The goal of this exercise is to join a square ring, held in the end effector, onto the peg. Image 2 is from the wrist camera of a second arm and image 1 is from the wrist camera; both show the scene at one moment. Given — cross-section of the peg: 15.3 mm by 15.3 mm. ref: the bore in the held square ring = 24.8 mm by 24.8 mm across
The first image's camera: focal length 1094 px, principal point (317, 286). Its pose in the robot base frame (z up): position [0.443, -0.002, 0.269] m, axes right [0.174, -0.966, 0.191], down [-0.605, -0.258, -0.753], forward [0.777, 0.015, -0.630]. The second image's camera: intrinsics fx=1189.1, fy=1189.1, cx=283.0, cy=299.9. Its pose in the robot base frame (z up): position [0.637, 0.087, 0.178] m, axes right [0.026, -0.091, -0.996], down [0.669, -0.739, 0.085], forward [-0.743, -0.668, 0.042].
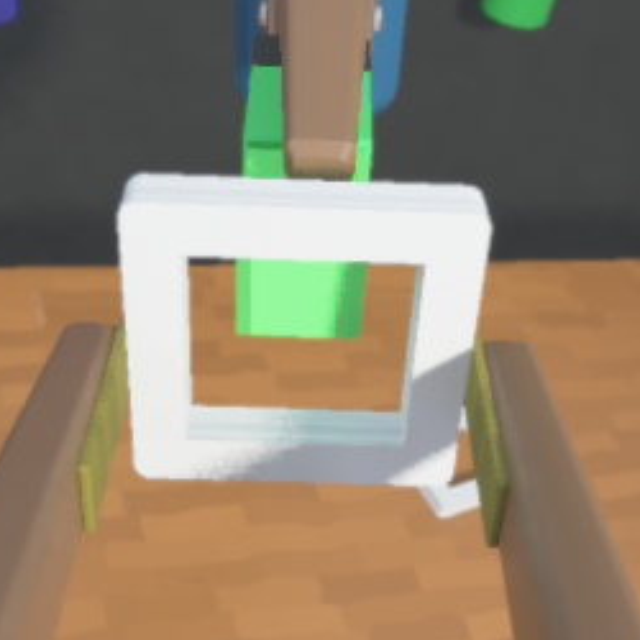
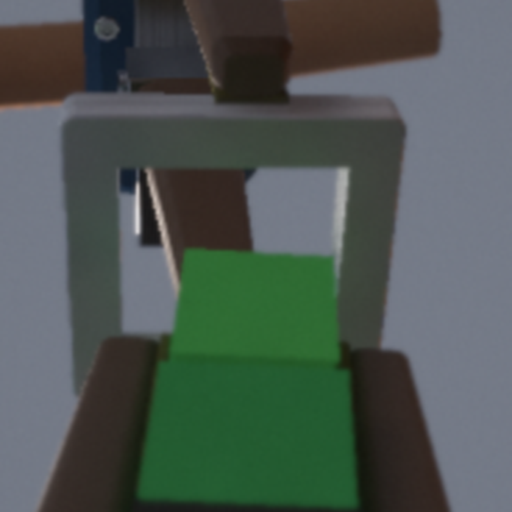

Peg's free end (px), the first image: (300, 299)
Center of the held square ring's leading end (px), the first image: (299, 324)
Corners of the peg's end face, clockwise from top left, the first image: (251, 259), (353, 264), (346, 338), (250, 333)
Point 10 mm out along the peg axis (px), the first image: (297, 358)
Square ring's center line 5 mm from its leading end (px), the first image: (299, 351)
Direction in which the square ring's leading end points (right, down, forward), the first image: [-0.01, -0.56, 0.83]
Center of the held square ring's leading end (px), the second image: (231, 267)
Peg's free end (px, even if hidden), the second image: (257, 305)
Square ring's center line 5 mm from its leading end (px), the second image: (228, 246)
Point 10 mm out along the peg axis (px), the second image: (259, 257)
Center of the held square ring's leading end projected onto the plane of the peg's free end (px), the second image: (228, 304)
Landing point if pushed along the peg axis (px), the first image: (301, 280)
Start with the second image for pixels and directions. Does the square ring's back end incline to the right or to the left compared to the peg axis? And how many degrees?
Left, 7°
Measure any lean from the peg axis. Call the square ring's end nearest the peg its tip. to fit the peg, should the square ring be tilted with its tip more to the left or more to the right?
left
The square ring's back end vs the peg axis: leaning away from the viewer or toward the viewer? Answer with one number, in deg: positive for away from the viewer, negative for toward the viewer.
1
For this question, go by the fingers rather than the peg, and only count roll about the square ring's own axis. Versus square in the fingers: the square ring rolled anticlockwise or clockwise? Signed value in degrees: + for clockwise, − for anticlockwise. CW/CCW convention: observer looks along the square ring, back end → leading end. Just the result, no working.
0
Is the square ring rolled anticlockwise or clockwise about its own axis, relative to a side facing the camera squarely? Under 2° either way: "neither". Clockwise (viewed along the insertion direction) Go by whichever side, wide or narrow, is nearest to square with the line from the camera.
Anticlockwise
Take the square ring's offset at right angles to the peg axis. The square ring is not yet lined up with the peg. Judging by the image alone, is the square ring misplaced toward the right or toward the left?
Toward the left
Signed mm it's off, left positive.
3 mm
